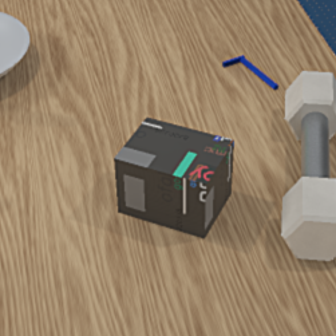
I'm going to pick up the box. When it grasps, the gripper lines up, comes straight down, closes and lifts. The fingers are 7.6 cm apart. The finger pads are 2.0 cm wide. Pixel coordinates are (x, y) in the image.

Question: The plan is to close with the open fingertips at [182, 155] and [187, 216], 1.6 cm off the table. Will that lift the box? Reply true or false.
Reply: false
